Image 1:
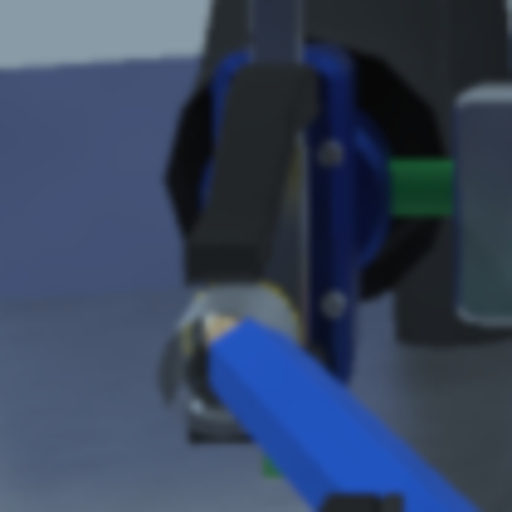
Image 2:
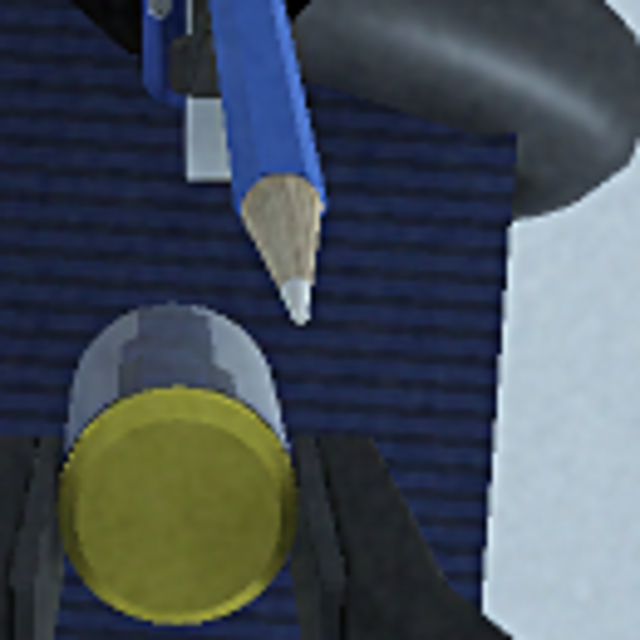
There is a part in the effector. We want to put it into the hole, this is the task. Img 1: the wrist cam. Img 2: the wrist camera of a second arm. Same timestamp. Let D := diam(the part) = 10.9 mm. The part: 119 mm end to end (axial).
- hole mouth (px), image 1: (223, 376)
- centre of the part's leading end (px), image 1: (209, 318)
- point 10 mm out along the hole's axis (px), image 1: (215, 394)
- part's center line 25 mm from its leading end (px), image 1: (253, 365)
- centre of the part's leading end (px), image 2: (301, 320)
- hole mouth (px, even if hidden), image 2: (172, 402)
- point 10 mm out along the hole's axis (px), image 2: (171, 369)
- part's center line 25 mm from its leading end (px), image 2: (280, 199)
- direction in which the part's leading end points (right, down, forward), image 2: [0.04, 0.46, -0.89]
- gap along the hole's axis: 23 mm
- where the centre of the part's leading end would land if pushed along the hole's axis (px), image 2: (322, 389)
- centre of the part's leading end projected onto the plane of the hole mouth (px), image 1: (228, 283)
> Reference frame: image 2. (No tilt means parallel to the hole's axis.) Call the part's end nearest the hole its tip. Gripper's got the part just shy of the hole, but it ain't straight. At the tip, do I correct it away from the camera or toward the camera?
Toward
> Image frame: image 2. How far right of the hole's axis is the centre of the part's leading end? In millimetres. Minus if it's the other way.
14
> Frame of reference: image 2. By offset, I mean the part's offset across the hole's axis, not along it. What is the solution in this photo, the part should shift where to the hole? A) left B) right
A
